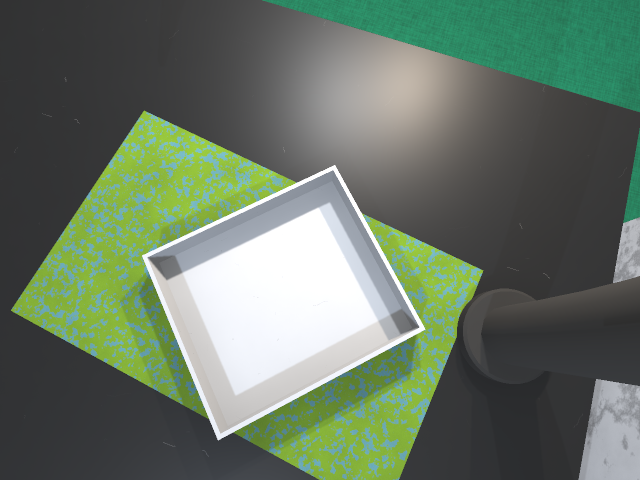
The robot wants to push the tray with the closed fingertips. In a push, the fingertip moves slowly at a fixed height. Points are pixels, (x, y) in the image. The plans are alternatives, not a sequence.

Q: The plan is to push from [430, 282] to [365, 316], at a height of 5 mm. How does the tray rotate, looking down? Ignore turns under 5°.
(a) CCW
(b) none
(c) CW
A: c

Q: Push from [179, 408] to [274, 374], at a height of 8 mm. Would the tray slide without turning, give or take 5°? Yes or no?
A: No

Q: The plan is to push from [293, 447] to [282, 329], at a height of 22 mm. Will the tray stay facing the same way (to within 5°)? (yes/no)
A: yes

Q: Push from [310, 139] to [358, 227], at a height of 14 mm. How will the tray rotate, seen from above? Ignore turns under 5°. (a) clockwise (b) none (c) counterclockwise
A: a

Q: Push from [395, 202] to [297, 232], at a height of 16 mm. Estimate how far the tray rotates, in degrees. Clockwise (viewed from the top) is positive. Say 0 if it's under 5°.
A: -14

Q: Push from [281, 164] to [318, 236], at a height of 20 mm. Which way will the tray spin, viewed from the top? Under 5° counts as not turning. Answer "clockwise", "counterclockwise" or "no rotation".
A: clockwise

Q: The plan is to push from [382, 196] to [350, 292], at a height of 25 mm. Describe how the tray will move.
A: It slides, and turns clockwise by about 15° (seen from above).

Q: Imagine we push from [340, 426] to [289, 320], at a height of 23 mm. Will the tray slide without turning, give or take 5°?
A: Yes

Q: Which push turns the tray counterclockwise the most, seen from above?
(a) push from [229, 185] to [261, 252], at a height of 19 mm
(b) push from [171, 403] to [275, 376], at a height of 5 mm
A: (b)

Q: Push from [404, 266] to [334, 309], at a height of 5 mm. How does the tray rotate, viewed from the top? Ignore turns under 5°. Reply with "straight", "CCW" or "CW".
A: CW

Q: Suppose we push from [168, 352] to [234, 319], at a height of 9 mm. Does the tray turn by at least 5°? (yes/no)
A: no

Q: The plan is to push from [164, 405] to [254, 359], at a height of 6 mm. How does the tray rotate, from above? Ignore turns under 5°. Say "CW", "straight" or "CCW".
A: CCW

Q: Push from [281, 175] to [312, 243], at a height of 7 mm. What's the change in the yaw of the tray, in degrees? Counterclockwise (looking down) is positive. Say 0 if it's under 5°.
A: -16
